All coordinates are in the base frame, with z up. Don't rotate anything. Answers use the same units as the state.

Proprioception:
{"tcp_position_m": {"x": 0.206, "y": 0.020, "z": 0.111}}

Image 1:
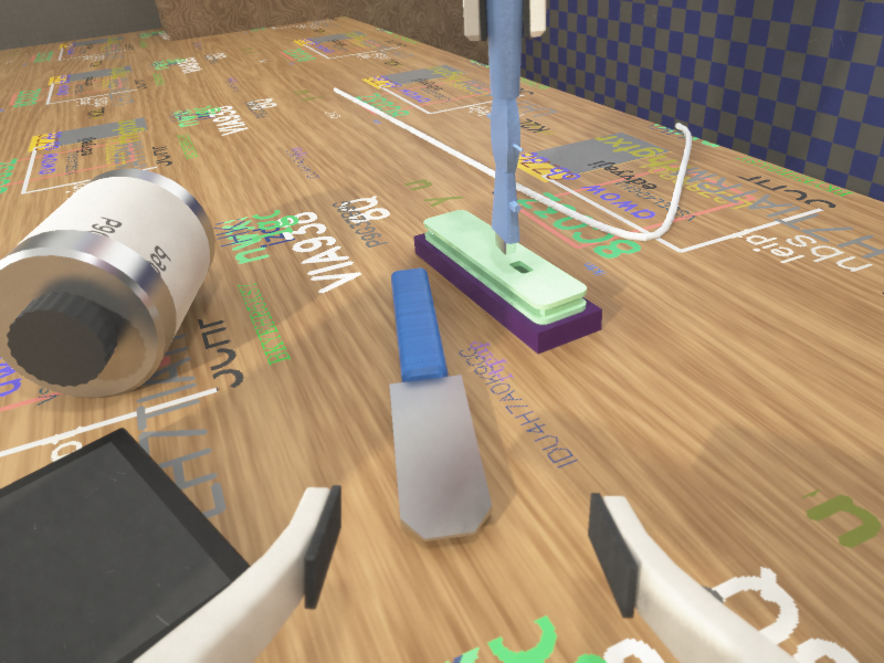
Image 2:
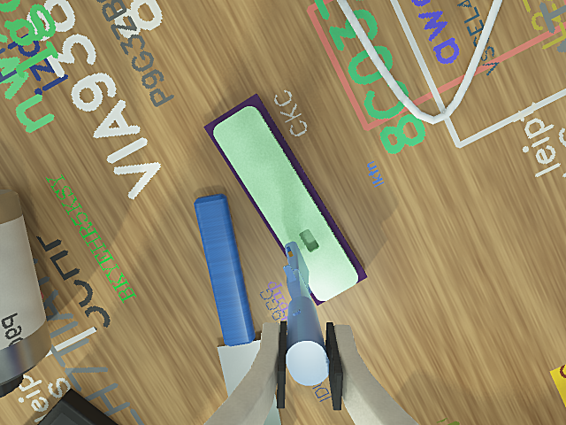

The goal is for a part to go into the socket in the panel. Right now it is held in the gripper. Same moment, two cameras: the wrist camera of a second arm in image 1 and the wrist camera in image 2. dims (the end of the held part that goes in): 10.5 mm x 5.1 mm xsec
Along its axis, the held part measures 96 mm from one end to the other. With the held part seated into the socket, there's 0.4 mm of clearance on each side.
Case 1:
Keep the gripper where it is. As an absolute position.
{"x": 0.206, "y": 0.020, "z": 0.111}
